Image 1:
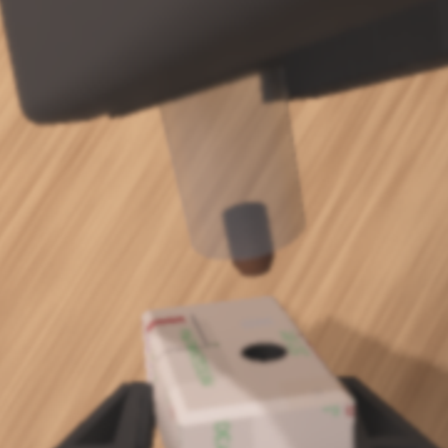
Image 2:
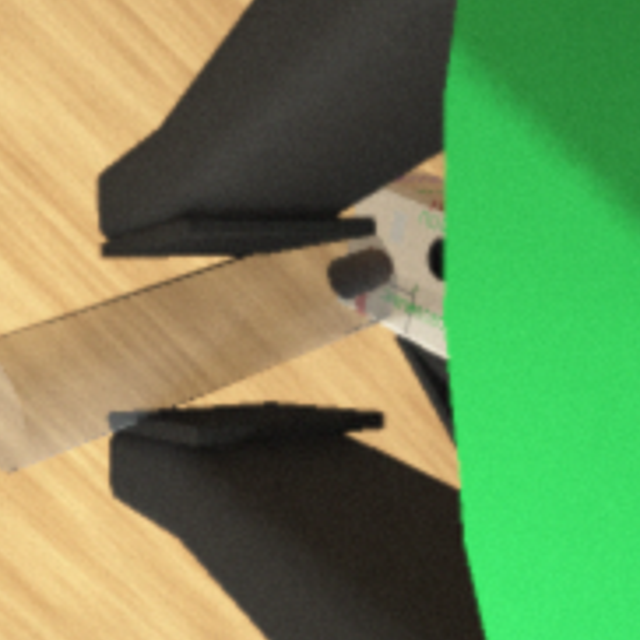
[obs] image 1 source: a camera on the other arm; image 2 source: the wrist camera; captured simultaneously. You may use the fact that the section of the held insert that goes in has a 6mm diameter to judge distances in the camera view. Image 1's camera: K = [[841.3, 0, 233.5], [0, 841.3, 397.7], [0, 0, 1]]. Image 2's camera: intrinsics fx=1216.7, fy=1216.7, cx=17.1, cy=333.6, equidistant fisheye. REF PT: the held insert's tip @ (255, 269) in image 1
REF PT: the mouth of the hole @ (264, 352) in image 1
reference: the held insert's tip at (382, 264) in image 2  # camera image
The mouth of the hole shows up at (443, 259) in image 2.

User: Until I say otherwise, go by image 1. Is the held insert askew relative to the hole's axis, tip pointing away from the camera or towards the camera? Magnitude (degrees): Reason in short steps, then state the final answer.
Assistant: If it were straight, the held insert would be seen about 70° from end-on
It's seen about 63° from end-on
Its back end leans 70 - 63 = 7° towards the camera, so its tip points away from the camera
So: Away, 7°
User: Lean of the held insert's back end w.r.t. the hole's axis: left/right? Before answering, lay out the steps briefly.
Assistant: Tip at (255, 269)
20 mm back along its center line: (227, 124)
If it were straight, that would be at (252, 115)
The difference has a component of 24.6 px left
At about 8.16 px/mm, that's 24.6 / 8.16 = 3.0 mm
Its back end leans asin(3.0 / 20) = 9° that way, so its tip points right
So: Left
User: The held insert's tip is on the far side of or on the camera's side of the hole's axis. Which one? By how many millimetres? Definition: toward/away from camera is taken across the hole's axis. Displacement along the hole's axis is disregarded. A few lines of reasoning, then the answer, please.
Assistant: Image 1: tip at (255, 269), hole at (264, 352)
Image 2: tip at (382, 264), hole at (443, 259)
Let g be the gap along the axis, d the offset away from image 1's camera, and s the offset to the right in image 1
s ≈ -1.0 mm
In image 1 it looks 11.1 mm out along the axis: 0.9 g + 0.43 d = 11.1
In image 2 it looks 0.1 mm across the axis (down is positive): -0.58 d - 0.82 s = 0.1
Solving: g = 11.7 mm, d = 1.2 mm
So: Far side, 1.2 mm
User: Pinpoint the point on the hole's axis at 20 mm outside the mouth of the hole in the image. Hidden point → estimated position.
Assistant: (261, 212)
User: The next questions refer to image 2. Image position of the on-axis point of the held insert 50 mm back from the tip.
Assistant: (105, 366)
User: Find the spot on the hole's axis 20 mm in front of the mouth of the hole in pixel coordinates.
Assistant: (348, 265)
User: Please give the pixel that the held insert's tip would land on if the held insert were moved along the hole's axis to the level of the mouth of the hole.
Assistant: (436, 260)
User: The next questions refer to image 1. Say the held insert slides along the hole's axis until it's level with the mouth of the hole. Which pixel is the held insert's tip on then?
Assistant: (257, 348)
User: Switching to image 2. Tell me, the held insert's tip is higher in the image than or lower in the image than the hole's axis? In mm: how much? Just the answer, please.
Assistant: Lower, 0.1 mm
